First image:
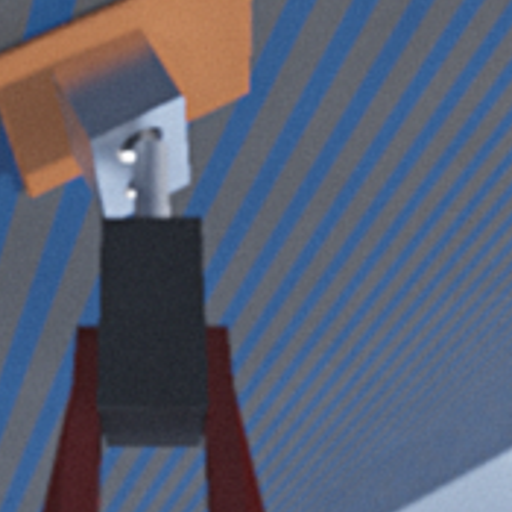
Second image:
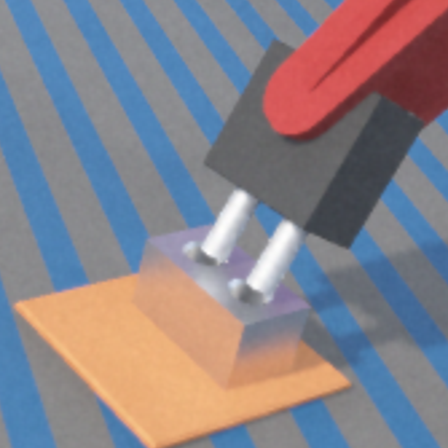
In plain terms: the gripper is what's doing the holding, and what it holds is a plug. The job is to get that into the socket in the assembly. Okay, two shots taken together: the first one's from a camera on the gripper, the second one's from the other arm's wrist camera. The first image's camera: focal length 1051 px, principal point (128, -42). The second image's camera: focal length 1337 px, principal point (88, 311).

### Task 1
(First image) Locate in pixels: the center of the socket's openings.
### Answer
(143, 163)

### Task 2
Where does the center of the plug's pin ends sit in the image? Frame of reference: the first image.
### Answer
(150, 163)

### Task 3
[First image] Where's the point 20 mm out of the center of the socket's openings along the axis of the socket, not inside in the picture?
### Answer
(209, 280)

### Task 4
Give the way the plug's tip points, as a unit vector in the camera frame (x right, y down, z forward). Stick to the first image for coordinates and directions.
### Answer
[0.00, -0.83, 0.56]

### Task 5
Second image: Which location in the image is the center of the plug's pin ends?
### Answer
(235, 271)

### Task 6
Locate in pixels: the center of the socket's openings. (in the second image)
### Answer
(227, 272)

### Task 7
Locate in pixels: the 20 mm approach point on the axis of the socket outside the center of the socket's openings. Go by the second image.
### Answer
(256, 167)

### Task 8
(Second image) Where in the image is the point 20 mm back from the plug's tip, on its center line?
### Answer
(298, 165)

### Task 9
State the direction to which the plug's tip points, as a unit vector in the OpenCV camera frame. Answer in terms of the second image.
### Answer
[-0.48, 0.85, 0.21]

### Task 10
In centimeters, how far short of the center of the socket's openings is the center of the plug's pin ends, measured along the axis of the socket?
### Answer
0.17 cm

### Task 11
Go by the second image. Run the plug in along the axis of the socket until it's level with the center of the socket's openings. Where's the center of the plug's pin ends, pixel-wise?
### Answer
(233, 279)

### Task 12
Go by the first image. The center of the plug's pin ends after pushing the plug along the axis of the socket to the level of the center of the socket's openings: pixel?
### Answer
(145, 154)

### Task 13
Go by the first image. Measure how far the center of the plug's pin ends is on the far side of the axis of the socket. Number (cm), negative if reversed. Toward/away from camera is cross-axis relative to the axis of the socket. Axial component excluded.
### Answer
-0.21

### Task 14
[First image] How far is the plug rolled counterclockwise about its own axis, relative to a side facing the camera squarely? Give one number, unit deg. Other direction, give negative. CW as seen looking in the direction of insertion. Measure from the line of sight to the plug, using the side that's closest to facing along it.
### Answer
0

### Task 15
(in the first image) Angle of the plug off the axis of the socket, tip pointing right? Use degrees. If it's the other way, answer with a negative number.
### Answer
27

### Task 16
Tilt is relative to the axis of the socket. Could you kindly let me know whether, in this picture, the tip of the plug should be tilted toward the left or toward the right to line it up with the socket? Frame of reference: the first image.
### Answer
The tip should be tilted toward the left.

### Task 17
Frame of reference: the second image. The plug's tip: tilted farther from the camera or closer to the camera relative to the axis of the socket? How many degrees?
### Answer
closer, 23 deg

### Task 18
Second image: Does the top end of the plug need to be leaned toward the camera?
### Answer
Yes
